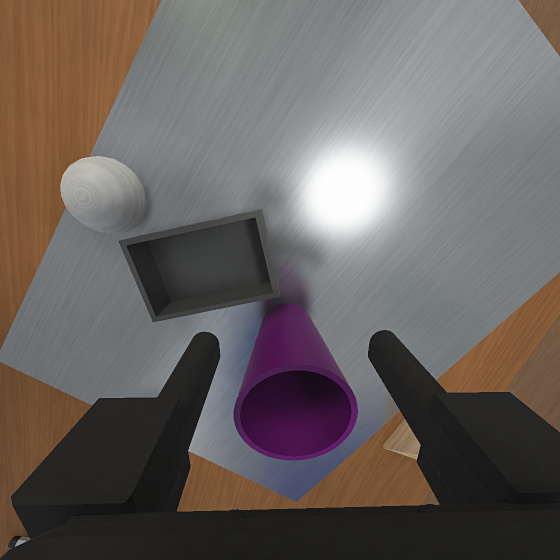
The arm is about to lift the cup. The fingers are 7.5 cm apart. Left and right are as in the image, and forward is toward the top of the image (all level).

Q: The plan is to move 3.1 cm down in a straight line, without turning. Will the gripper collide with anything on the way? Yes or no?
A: No
